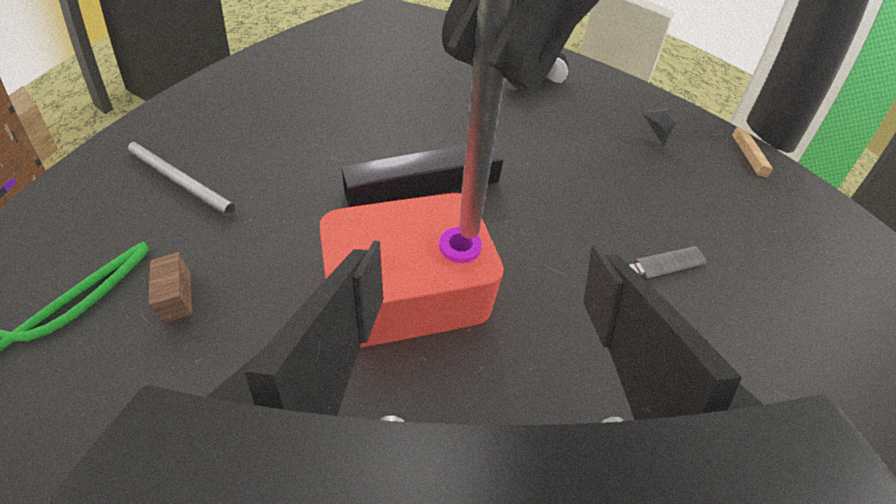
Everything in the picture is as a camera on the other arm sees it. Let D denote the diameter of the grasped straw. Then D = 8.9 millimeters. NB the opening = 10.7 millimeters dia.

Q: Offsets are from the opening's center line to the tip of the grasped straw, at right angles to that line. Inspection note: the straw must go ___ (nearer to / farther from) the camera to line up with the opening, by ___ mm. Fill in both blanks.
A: Farther from, 2.5 mm
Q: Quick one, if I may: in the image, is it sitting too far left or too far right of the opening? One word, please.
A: right
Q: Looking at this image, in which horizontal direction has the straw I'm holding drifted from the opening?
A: To the right.
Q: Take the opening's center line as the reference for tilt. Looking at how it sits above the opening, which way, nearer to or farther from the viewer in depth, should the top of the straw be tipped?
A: Away from the viewer
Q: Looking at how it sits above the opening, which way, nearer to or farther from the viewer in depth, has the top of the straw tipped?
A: Toward the viewer
